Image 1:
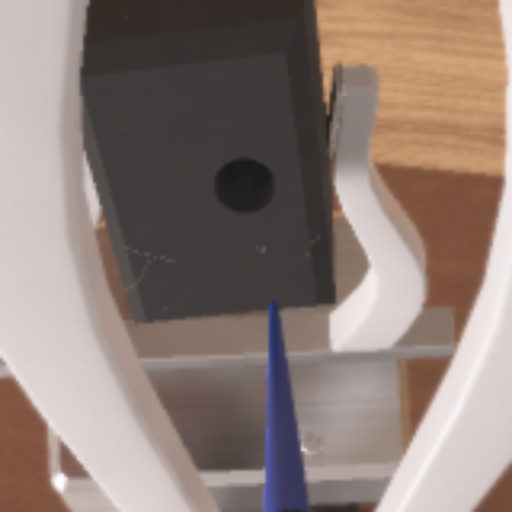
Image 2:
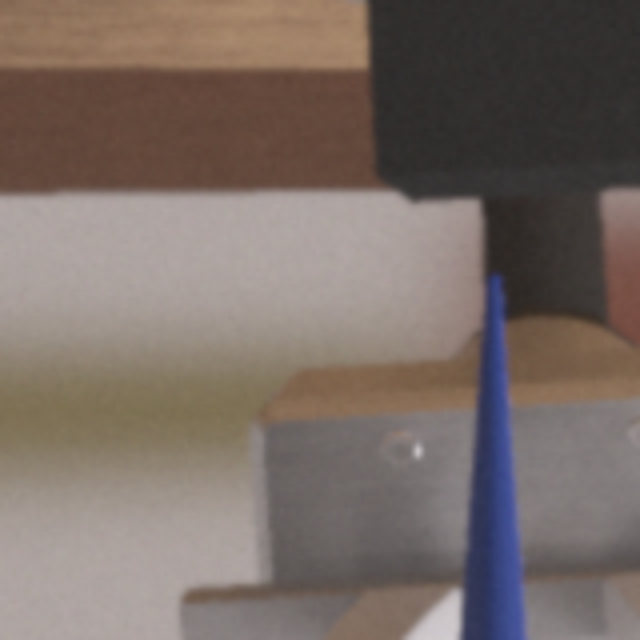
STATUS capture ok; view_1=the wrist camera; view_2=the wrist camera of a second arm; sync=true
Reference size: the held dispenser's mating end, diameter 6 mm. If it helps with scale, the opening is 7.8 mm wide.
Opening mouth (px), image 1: (244,186)
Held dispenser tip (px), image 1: (274,303)
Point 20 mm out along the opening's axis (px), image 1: (242,298)
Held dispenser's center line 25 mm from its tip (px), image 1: (284,470)
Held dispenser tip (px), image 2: (492,276)
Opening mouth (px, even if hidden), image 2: (532,191)
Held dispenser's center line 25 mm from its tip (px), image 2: (492,581)
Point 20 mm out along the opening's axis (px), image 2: (546,405)
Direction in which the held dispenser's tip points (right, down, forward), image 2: [-0.01, -0.97, 0.25]
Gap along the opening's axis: 6.8 mm
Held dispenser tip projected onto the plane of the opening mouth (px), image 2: (487,196)
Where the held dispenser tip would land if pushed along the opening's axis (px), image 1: (274,268)

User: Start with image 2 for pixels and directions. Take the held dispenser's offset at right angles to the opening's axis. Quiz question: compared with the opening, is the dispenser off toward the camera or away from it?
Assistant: Toward it

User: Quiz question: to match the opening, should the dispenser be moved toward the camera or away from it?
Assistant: Away from it

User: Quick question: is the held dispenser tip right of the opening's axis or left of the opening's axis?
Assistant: Left

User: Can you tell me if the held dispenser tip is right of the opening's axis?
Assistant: No

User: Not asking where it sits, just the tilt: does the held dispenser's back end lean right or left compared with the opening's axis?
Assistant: Left

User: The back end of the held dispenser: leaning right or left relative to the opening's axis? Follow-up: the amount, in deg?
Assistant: Left, 3°

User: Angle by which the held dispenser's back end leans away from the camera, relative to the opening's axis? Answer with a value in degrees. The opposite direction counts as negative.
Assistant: -10

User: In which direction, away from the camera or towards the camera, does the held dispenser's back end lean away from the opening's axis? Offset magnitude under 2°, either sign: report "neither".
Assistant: Towards
